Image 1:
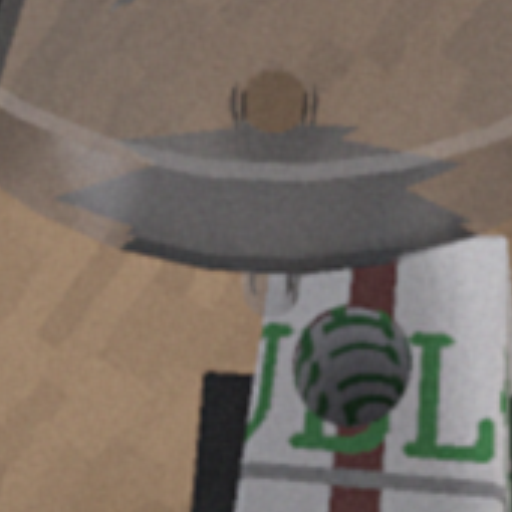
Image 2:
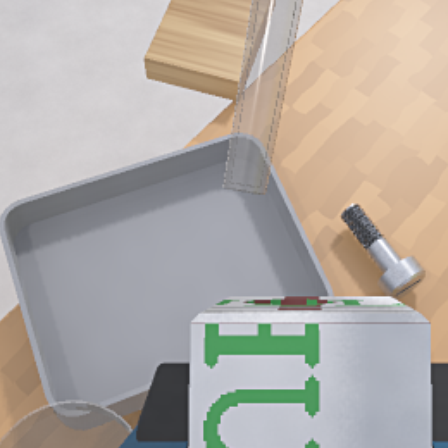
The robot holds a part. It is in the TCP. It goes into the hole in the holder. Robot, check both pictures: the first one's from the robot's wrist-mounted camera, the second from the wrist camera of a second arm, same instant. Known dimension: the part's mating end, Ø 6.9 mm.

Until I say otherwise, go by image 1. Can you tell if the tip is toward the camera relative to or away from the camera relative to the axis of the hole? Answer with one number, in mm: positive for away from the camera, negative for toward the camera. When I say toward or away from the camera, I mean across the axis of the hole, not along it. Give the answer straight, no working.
+1.8

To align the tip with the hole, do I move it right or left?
right

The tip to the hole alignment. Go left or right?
right

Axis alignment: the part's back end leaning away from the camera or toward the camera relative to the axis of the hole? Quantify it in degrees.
9 degrees toward

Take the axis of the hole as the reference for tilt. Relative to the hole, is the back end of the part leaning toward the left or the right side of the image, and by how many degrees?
Toward the right side, 7 degrees

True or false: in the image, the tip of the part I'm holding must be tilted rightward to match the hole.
True

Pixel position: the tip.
(271, 286)

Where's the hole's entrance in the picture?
(351, 363)

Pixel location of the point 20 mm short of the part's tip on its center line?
(272, 186)

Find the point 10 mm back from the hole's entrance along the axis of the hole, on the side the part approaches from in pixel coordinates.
(339, 309)

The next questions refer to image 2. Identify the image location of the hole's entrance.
(289, 301)

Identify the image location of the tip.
(244, 191)

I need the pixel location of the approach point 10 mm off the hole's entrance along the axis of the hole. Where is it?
(290, 223)

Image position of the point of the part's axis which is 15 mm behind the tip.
(264, 77)

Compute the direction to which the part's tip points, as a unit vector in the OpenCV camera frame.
[-0.17, 0.99, 0.00]

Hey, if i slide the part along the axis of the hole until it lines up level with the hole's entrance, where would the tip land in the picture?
(243, 301)

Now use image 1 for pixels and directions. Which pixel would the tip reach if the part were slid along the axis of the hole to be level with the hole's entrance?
(292, 363)

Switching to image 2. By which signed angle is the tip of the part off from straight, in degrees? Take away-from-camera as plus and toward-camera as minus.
+6°

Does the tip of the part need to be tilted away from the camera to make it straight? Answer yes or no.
no
